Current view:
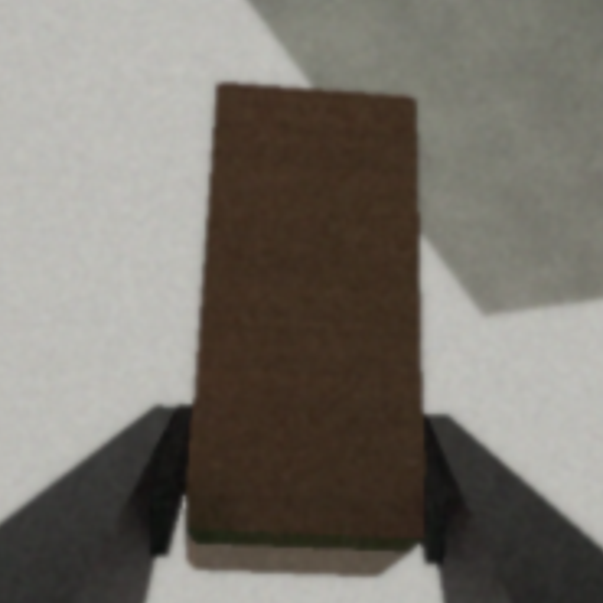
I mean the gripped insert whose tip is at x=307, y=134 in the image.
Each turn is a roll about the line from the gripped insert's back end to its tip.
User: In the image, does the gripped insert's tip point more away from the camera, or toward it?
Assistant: away
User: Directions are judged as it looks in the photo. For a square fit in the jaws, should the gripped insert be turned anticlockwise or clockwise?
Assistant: anticlockwise
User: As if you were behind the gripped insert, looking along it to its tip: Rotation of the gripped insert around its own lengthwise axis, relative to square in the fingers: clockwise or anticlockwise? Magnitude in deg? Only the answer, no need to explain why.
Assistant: clockwise, 5°
